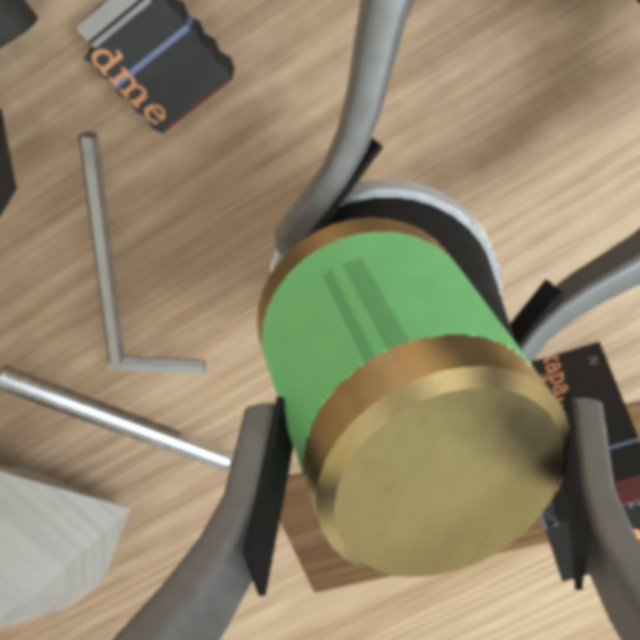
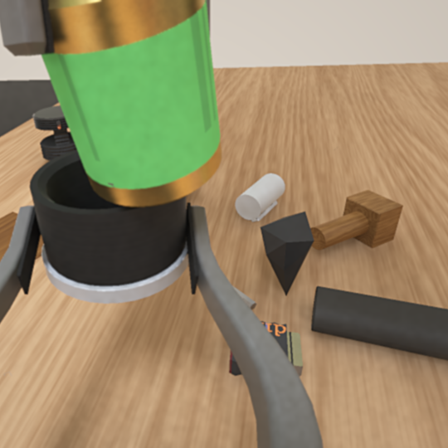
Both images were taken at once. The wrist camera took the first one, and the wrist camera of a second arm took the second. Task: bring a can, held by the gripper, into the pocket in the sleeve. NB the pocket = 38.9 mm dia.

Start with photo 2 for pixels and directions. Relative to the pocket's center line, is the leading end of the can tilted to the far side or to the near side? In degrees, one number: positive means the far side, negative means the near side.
9
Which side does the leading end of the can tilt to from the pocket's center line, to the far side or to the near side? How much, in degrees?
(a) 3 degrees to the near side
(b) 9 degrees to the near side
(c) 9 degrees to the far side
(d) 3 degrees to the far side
c
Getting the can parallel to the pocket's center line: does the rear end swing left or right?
Right
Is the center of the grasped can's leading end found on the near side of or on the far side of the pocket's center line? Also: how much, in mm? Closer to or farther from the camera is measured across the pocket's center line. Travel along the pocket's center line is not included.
8.6 mm to the near side
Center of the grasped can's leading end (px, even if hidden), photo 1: (360, 310)
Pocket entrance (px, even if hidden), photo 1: (395, 363)
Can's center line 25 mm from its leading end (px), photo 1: (400, 386)
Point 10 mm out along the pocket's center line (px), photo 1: (399, 394)
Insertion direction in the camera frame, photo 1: [-0.16, -0.61, 0.77]
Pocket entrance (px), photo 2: (107, 173)
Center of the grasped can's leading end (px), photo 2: (155, 167)
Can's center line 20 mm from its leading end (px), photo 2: (139, 103)
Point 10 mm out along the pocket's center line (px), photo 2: (103, 142)
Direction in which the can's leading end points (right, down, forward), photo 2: [0.22, 0.72, 0.66]
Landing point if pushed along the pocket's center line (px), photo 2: (156, 181)
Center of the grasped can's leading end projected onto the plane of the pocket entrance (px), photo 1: (360, 297)
